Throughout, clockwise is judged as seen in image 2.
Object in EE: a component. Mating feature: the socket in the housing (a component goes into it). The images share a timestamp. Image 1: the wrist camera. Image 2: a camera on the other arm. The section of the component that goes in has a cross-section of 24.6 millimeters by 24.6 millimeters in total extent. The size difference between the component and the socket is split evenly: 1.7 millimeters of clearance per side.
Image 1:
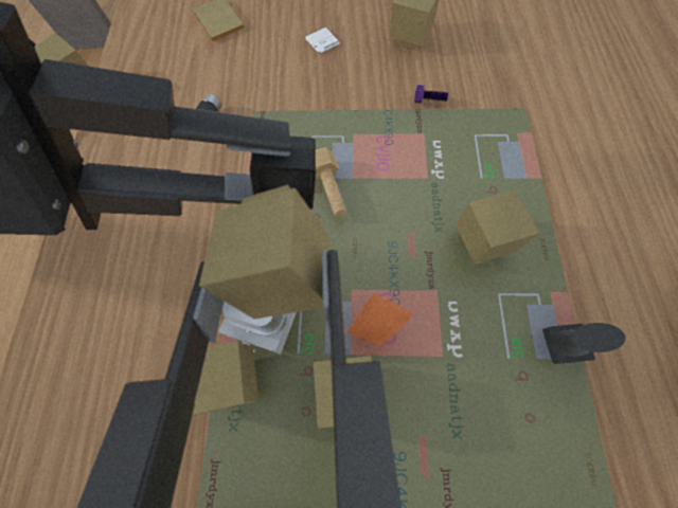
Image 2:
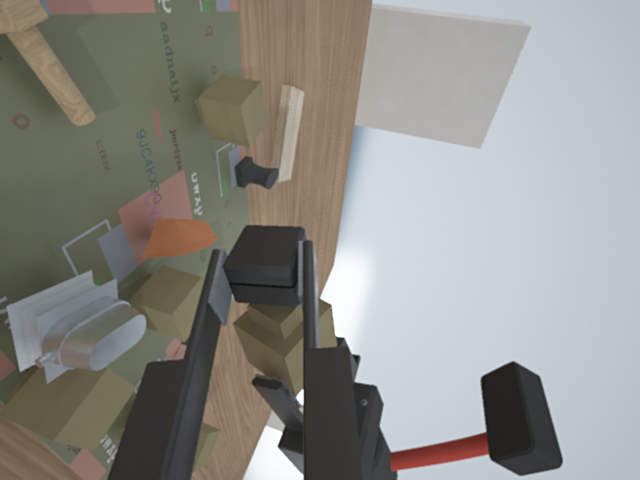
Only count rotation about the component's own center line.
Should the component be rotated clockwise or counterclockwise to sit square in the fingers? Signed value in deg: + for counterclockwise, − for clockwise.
17

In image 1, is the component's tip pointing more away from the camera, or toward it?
away

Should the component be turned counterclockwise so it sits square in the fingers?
yes
